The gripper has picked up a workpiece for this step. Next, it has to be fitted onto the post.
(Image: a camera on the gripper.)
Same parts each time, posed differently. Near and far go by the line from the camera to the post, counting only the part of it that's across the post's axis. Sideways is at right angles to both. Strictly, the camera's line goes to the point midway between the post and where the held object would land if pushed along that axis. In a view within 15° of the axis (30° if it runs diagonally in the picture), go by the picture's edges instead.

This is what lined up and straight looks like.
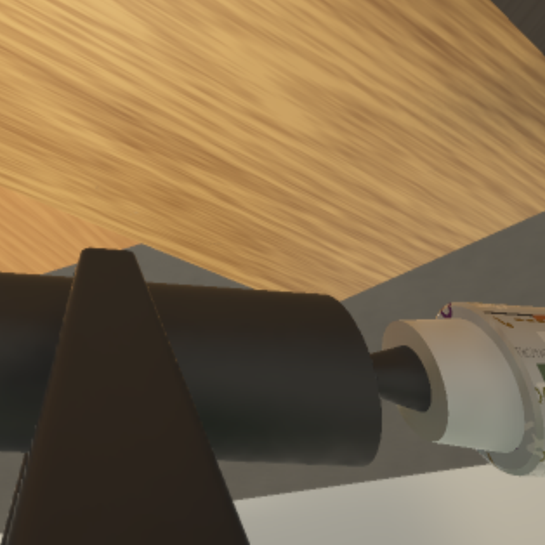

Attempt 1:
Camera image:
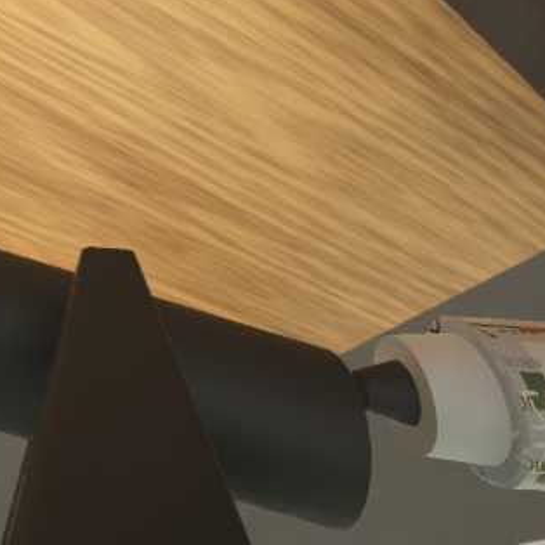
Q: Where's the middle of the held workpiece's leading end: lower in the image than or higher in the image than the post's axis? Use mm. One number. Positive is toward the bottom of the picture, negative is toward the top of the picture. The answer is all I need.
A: 4.9
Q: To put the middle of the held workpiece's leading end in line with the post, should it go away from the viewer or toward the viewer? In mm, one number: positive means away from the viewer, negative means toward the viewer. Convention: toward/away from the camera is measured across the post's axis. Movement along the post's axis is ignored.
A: 0.0
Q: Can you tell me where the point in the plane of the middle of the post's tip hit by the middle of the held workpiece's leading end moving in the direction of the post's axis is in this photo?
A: (370, 433)

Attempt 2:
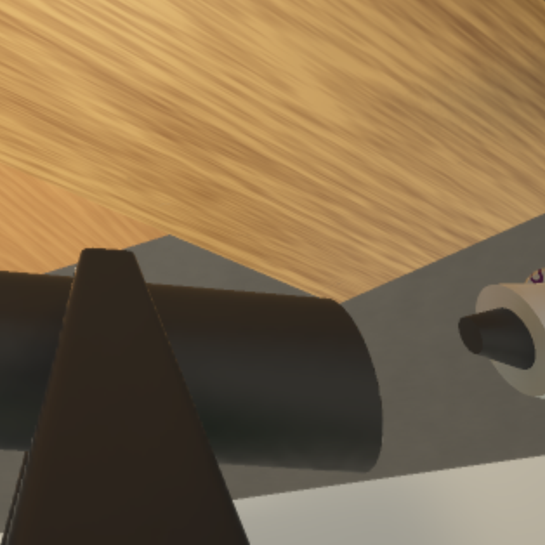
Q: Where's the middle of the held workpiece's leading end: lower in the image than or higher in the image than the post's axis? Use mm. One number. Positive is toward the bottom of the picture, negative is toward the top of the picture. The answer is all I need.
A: 6.2
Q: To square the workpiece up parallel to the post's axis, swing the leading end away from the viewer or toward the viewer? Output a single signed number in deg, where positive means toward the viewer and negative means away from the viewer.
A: -1
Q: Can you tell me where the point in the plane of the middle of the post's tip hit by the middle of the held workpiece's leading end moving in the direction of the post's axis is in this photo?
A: (480, 386)

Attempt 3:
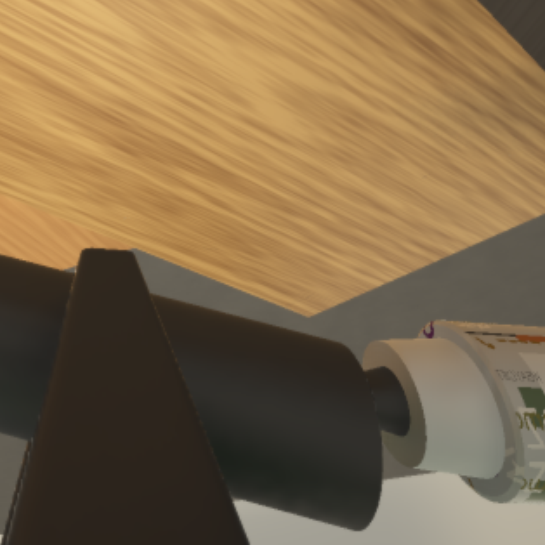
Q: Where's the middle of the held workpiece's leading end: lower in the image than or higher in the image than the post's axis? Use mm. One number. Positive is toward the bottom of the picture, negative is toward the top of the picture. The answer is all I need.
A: 3.3
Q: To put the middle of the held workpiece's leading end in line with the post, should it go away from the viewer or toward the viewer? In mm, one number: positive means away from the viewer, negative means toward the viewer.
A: 0.8
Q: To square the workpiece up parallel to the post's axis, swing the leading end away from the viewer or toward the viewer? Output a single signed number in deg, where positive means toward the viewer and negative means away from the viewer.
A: -1
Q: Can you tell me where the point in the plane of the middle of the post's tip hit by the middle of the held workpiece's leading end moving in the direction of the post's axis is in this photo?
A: (355, 429)

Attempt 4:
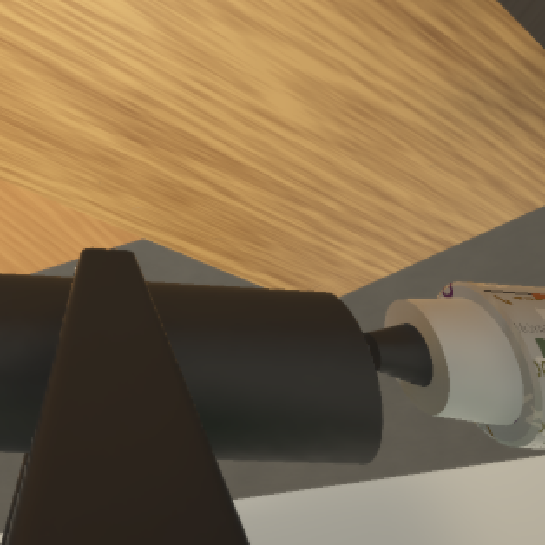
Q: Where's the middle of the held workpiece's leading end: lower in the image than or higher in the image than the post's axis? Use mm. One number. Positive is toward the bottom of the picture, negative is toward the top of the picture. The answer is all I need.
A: 2.6
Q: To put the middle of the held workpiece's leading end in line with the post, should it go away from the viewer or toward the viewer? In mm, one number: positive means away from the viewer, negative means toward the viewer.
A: 0.8
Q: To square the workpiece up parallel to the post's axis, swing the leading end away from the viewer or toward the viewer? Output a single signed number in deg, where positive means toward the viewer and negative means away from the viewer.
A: -1
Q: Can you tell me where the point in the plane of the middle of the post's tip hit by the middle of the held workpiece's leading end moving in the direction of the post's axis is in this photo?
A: (379, 373)

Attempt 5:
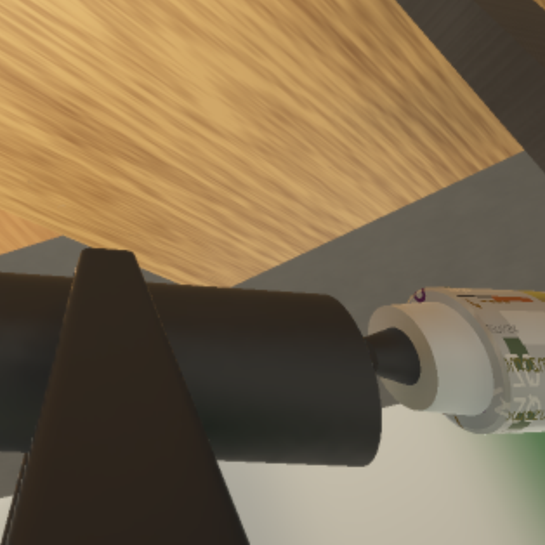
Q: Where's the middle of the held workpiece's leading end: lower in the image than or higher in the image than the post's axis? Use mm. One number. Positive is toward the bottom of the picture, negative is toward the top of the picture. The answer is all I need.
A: 2.2
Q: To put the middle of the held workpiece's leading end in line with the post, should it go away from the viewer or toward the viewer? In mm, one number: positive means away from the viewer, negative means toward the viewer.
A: 7.3
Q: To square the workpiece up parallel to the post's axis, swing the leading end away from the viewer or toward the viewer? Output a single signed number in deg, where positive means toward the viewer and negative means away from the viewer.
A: -11
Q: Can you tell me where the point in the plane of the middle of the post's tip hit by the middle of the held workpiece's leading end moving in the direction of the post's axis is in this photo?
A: (404, 373)
